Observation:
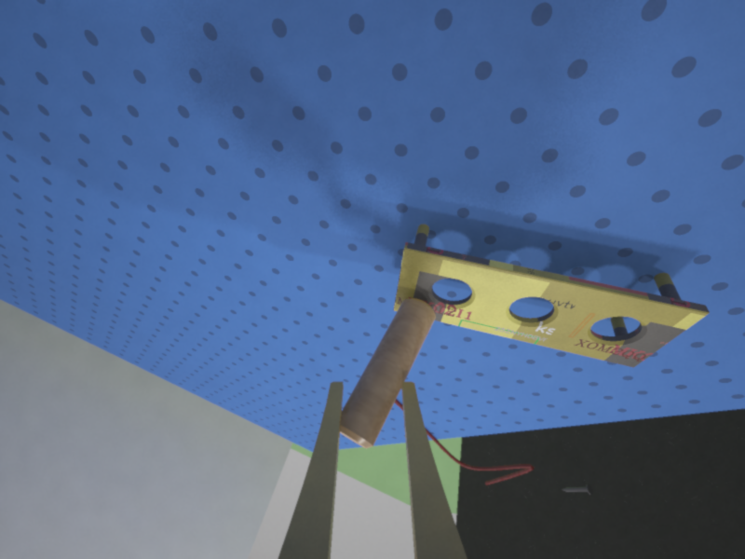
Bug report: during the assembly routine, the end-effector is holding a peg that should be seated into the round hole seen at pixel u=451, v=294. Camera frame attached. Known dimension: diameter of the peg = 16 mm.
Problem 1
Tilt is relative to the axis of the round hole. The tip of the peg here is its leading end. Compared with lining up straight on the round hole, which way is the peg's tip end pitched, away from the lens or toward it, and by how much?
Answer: Toward the lens, 10°
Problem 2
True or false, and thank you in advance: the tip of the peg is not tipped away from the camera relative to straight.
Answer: True
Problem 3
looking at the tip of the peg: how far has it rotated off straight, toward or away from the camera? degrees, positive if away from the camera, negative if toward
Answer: -10°
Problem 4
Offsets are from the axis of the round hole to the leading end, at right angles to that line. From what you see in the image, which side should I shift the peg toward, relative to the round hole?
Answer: The right
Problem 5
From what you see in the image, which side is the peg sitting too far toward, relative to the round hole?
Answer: The left
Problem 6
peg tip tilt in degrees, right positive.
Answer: 15
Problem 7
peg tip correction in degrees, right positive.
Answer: -15
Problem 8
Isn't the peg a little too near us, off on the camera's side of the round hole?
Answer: No
